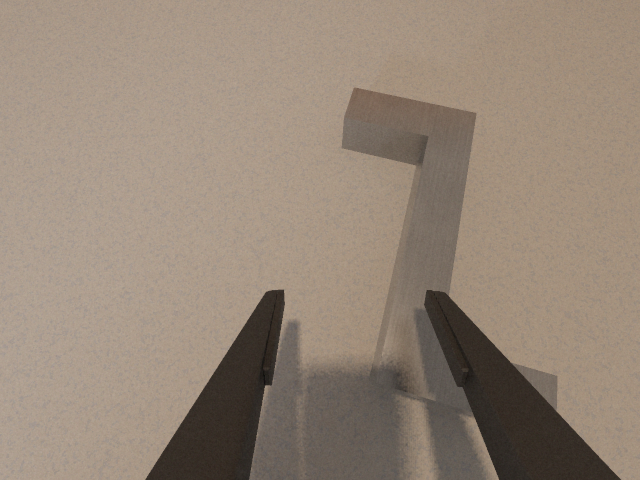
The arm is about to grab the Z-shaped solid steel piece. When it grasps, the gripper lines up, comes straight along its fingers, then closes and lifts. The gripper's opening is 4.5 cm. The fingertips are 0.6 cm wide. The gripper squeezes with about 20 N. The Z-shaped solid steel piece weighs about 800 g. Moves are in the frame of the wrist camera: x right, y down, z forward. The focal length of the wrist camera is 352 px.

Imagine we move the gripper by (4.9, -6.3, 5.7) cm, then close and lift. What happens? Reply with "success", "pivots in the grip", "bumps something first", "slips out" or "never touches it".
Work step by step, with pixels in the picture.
Open fingertips: (397, 147) and (490, 147)
Their height above the table: 1.8 cm
Way in: clear.
The fingers overlap it by 1.3 cm from their tips.
Width at the pads: 2.3 cm
Once gripped, the pads press on it about 20° from head-on.
Weight: about 800 g
Center of mass: (426, 237)
That's more twist than the pads can resist.
Answer: pivots in the grip

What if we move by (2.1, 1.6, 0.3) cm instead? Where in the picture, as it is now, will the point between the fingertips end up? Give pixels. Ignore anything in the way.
(416, 342)

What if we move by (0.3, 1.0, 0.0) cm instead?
(362, 327)

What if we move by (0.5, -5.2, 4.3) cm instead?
(355, 163)

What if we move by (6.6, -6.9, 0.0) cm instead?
(558, 81)
